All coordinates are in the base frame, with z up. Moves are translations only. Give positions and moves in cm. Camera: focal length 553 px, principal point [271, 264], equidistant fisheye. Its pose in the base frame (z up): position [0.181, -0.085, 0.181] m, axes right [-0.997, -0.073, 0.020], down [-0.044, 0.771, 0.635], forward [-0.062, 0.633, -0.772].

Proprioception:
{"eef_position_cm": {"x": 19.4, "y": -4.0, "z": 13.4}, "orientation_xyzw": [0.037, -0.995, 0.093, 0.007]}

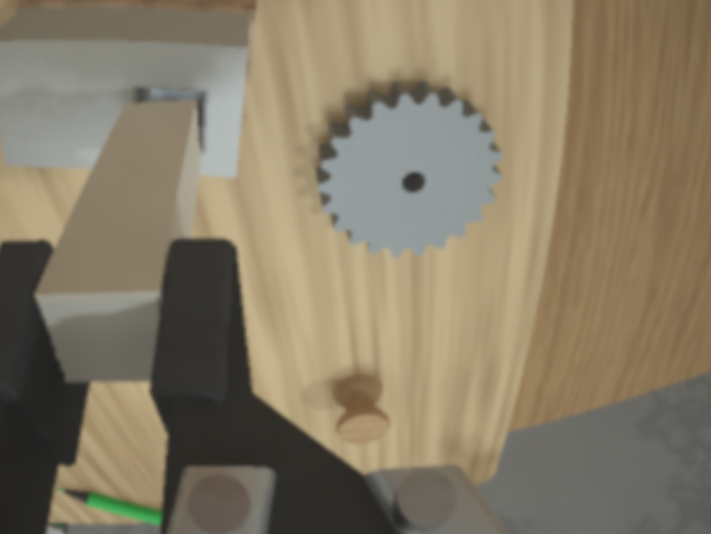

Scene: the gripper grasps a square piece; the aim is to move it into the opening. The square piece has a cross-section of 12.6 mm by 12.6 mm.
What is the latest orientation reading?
[0.037, -0.995, 0.093, 0.007]

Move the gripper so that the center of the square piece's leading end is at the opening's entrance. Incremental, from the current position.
{"x": 0.0, "y": 0.1, "z": -0.8}

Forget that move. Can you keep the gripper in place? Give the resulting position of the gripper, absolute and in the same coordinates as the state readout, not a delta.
{"x": 19.4, "y": -4.0, "z": 13.4}
